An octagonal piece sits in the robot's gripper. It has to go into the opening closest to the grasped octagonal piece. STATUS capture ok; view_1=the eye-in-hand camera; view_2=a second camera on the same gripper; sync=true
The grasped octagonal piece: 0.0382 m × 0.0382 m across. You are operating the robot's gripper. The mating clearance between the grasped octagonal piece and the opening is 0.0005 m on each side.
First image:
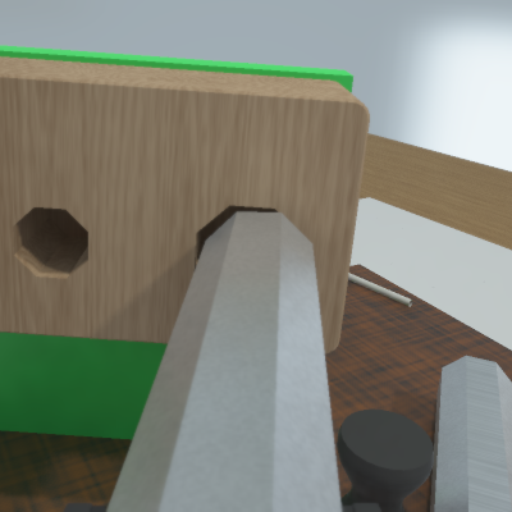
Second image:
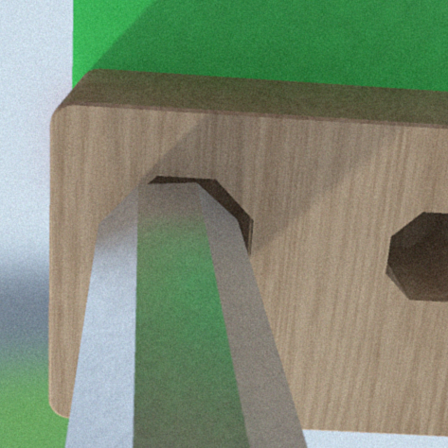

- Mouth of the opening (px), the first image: (248, 257)
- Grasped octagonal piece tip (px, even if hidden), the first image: (258, 261)
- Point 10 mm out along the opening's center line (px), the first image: (248, 268)
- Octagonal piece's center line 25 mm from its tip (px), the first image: (255, 290)
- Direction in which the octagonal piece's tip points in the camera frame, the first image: [0.08, -0.28, 0.96]
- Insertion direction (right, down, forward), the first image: [0.02, -0.30, 0.95]
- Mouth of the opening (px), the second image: (182, 243)
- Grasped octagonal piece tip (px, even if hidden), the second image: (168, 246)
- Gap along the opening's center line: 3 mm
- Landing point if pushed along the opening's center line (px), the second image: (169, 242)
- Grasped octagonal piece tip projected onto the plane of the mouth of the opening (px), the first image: (258, 258)
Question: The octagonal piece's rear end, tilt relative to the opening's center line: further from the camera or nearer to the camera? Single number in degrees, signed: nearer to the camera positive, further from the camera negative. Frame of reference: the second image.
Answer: -1
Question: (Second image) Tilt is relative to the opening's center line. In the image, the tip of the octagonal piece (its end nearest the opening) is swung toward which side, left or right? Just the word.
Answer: left
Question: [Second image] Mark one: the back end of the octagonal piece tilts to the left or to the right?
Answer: right
